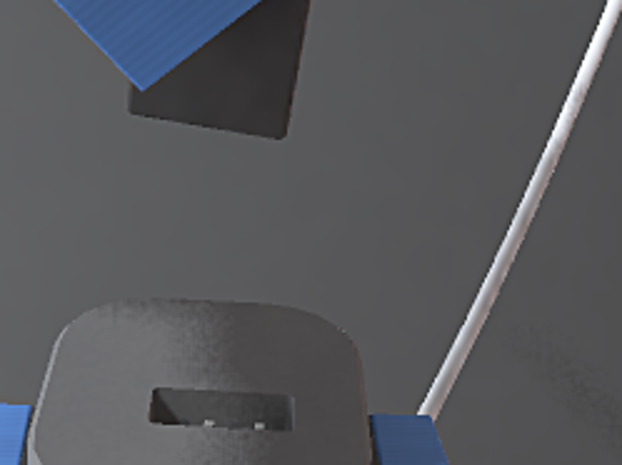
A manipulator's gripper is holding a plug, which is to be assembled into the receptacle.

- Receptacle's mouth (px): x=221, y=408
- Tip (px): x=209, y=114
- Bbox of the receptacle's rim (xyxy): [147, 387, 294, 431]
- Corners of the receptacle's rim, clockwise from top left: x=152, y=387, x=293, y=394, x=294, y=431, x=147, y=423
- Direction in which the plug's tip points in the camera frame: [-0.10, 0.77, 0.63]
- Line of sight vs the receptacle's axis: 53.5°
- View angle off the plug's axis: 62.8°
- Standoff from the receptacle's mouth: 24 mm
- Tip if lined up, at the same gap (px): x=235, y=126
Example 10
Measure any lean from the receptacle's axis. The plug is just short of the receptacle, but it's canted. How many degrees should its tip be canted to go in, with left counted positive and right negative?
-4.9°
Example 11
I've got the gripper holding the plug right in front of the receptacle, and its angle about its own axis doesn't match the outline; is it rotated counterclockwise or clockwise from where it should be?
It's rotated 5.7° clockwise from where it should be.
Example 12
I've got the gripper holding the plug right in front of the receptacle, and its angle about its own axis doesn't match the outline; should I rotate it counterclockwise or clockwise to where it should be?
Rotate it 5.7° counterclockwise.
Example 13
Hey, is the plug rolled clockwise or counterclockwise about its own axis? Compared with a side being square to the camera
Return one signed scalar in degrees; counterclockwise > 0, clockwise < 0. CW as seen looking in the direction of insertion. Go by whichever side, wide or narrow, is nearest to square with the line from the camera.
-5.4
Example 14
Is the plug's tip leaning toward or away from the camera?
It's leaning away from the camera.
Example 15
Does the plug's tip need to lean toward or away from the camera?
It needs to lean toward the camera.
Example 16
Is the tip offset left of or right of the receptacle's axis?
Left
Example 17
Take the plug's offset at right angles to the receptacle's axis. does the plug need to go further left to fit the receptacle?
no
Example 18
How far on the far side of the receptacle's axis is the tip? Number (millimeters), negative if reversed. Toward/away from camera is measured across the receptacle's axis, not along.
+2
